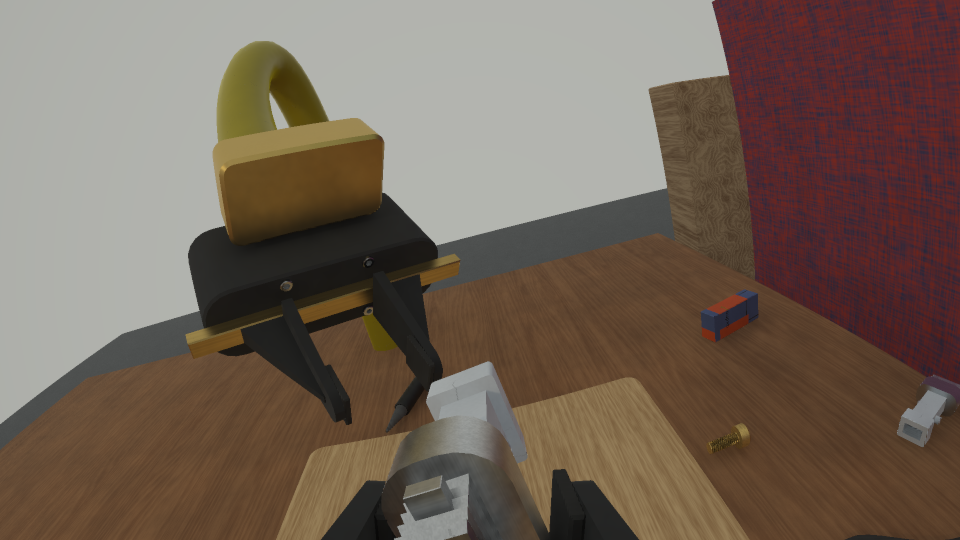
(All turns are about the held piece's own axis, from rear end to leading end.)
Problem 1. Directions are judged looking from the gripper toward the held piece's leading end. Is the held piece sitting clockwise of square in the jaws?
No
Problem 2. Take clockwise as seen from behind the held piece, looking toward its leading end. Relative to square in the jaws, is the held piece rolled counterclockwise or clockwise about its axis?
Counterclockwise
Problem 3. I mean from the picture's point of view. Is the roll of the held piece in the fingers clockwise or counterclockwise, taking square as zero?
Counterclockwise
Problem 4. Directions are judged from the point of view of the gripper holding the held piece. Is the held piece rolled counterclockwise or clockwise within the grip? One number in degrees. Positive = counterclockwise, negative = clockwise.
22.2
